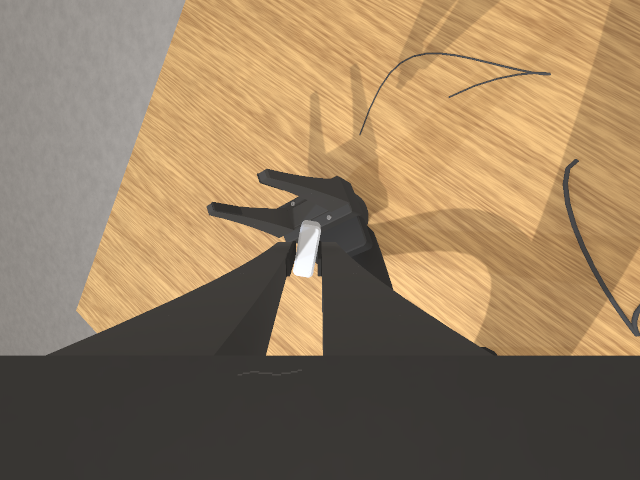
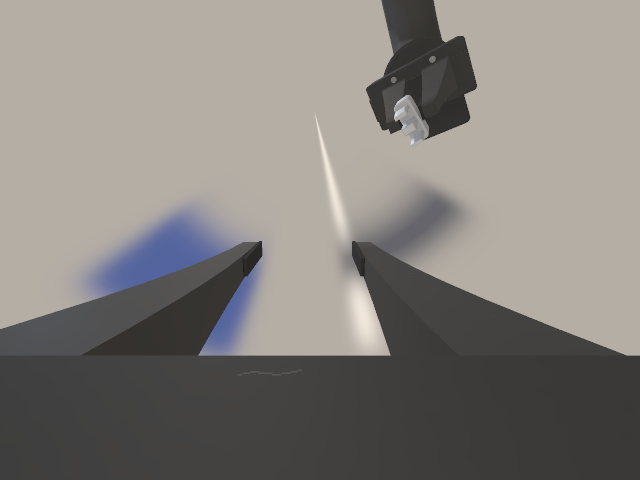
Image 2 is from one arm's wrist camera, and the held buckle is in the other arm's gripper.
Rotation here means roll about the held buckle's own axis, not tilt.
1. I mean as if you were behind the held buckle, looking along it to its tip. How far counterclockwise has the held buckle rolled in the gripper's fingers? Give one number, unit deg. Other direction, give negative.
-10

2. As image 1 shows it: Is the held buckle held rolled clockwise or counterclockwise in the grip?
clockwise

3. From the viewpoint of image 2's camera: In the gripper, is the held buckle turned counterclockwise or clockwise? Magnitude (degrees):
10° counterclockwise

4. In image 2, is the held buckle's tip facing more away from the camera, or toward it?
toward

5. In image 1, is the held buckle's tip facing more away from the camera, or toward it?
away
